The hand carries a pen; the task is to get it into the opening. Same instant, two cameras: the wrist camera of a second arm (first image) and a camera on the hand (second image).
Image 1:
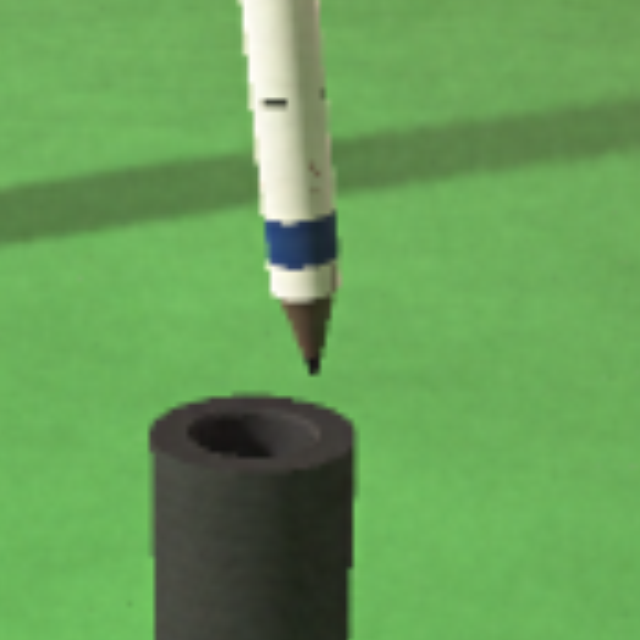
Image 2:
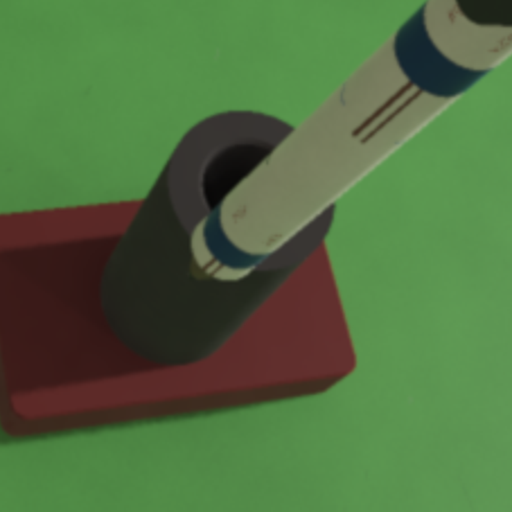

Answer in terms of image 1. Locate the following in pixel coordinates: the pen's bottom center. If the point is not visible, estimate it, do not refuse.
[314, 374]
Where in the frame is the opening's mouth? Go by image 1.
[253, 432]
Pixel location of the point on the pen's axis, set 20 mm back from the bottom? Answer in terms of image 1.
[302, 240]
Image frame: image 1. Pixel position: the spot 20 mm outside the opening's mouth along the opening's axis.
[254, 289]
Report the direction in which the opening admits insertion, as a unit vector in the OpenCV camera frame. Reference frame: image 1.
[-0.02, 0.85, 0.53]
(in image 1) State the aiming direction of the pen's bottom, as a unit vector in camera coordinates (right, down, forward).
[0.10, 0.83, 0.55]
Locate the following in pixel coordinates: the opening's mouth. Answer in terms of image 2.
[252, 187]
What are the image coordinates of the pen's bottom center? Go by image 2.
[191, 276]
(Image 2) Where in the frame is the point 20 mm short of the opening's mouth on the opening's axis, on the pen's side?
[291, 137]
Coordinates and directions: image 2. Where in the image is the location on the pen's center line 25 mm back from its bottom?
[256, 218]
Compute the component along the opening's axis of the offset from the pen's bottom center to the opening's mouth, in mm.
2 mm
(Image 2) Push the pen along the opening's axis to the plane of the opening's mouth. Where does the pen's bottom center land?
[188, 280]
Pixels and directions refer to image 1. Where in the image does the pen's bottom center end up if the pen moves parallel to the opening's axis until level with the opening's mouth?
[314, 386]
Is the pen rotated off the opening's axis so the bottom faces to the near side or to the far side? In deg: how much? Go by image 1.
Far side, 2°
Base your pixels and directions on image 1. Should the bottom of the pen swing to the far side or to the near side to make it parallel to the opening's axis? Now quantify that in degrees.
Near side, 2°
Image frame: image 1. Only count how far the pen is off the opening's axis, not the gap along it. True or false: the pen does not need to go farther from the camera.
True
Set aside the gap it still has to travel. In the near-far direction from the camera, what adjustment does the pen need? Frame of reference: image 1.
Move it nearer the camera.
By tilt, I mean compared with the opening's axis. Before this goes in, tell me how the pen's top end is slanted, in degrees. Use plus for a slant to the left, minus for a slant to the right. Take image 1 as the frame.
+6°
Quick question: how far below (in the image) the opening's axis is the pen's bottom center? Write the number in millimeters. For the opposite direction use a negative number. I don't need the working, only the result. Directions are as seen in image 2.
17
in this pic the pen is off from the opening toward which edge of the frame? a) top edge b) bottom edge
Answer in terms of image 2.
b
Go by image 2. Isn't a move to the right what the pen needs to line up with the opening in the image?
Yes
